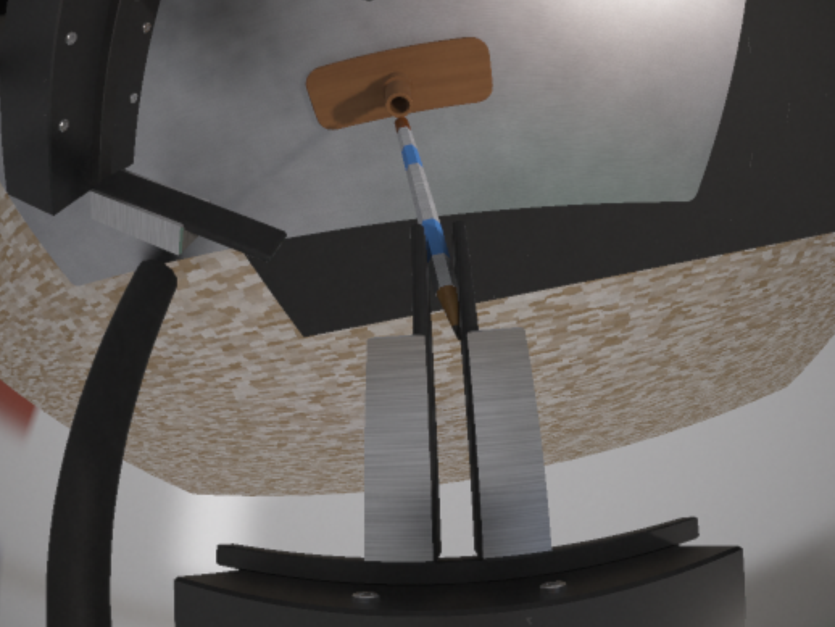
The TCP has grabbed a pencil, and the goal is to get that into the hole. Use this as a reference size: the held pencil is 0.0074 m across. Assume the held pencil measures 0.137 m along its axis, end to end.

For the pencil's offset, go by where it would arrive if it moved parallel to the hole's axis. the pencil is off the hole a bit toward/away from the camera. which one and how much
away, 6.1 mm
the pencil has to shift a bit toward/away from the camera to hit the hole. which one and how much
toward, 6.1 mm
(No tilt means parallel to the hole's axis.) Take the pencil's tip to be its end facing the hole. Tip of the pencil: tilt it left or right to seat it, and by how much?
Right by 4°
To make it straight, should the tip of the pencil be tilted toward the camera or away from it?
The tip should be tilted 3° away from the camera.
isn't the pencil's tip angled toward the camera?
yes
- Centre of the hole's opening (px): (399, 105)
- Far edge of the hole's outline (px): (399, 114)
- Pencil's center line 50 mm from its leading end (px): (414, 168)
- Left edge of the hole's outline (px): (389, 106)
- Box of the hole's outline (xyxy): [389, 97, 408, 114]
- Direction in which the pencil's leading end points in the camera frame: [-0.14, -0.79, 0.60]
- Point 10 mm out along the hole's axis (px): (399, 111)
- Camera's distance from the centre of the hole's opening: 21.8 cm
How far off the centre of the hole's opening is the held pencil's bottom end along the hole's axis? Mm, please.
Unclear from this far: probably 0 to 17 mm. A closer look would settle it.
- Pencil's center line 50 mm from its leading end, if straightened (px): (405, 164)
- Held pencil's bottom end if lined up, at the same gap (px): (399, 111)
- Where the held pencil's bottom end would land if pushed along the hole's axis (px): (400, 115)
